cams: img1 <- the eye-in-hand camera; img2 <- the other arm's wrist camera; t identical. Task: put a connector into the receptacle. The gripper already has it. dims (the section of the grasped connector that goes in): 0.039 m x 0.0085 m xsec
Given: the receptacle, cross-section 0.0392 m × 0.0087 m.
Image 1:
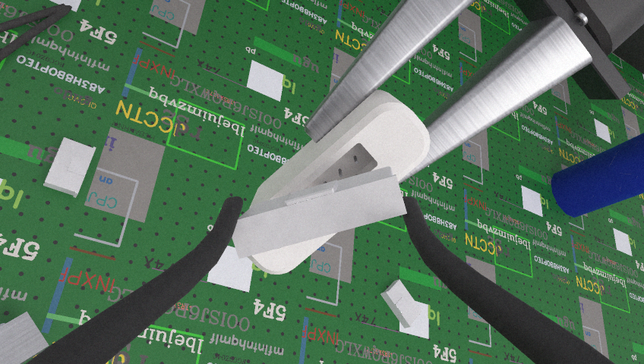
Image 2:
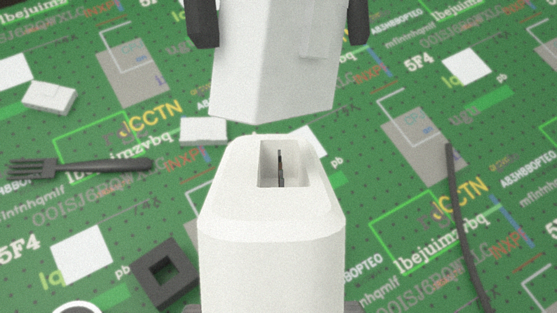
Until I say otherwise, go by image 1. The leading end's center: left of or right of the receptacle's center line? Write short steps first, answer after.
Leading end at (325, 200), receptacle at (317, 197)
Gap along the axis ≈ 9.6 mm
Pushed straight in, it lands at (325, 190)
Its miss has a component of 7.5 px right
Scale that way ≈ 3.46 px/mm
Offset = 7.5 / 3.46 = 2.2 mm
=> Right

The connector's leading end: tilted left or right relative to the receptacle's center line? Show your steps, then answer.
Leading end at (325, 200)
20 mm back along its center line: (317, 215)
If it were straight, that would be at (325, 223)
The difference has a component of 8.7 px left
At about 4.26 px/mm, that's 8.7 / 4.26 = 2.0 mm
Its tail end leans asin(2.0 / 20) = 6° that way, so its leading end points right
=> Right

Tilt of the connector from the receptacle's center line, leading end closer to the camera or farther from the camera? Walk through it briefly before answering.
Leading end at (325, 200)
20 mm back along its center line: (317, 215)
If it were straight, that would be at (325, 223)
The difference has a component of 8.4 px closer to the camera
At about 4.04 px/mm, that's 8.4 / 4.04 = 2.1 mm
Its tail end leans asin(2.1 / 20) = 6° that way, so its leading end points farther from the camera
=> Farther

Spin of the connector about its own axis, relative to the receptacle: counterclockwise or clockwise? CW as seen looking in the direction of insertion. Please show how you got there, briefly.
Across its leading end, its midline runs from (258, 218) to (395, 180)
Matched to the receptacle, that would run from (272, 244) to (380, 153)
So it's rolled about 25° clockwise
=> Clockwise

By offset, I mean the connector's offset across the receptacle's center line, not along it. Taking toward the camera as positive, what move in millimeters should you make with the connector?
-1.9 mm

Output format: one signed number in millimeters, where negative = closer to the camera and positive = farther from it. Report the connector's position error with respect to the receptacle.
-1.9

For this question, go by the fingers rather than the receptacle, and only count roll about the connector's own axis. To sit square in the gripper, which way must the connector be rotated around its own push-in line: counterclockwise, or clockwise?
It must be rotated clockwise, by 17 degrees.

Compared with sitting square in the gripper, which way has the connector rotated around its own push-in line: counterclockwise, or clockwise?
It has rotated counterclockwise, by 17 degrees.
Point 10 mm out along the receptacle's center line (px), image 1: (317, 207)
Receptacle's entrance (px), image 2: (280, 158)
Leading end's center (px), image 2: (280, 112)
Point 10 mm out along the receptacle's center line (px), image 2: (280, 108)
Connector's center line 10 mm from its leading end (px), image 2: (287, 58)
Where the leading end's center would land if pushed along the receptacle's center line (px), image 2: (281, 162)

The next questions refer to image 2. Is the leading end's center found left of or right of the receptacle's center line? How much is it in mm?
0.1 mm right

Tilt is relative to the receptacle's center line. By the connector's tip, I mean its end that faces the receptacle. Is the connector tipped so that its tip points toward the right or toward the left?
Its tip points toward the left.
